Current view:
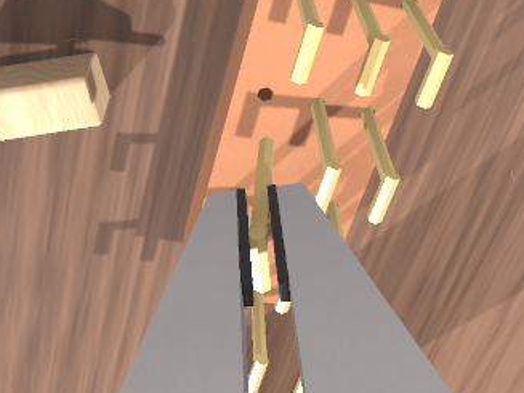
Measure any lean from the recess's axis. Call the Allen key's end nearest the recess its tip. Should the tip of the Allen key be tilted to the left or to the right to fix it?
The tip should be tilted to the left.

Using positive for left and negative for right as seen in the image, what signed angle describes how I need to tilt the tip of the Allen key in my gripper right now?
6°

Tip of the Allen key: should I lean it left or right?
Left.

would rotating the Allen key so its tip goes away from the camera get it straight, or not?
no

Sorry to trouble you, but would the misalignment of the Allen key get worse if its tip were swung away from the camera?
Yes

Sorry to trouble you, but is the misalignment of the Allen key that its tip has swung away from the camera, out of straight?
Yes

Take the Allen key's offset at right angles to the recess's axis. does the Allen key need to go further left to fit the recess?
no

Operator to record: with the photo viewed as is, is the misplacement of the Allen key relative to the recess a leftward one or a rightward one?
Leftward

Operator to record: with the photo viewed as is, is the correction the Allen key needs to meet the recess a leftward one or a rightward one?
Rightward

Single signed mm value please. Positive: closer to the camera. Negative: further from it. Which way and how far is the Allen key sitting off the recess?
-0.9
